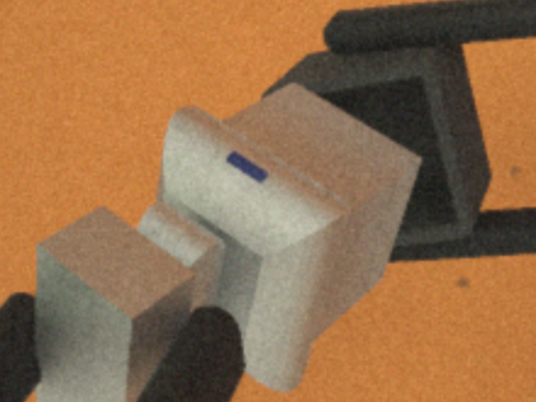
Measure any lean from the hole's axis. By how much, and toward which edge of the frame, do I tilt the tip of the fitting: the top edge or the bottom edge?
2° toward the bottom edge

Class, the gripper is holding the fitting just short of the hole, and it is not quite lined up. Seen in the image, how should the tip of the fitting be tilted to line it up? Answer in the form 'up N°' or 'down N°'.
down 2°

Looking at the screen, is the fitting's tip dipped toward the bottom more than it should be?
No

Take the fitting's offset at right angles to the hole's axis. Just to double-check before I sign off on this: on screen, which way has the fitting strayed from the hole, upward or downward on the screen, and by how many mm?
Upward, 3 mm

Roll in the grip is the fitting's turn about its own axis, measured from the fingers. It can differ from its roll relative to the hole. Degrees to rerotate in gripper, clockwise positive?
-21°

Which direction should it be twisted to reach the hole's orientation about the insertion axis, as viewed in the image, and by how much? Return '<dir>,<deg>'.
counterclockwise,33

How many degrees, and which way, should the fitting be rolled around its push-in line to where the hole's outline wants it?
33° counterclockwise.

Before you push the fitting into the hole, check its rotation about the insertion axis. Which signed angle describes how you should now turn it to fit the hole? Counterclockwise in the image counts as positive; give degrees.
+33°

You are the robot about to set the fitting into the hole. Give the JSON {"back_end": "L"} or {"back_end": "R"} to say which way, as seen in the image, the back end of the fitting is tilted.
{"back_end": "L"}
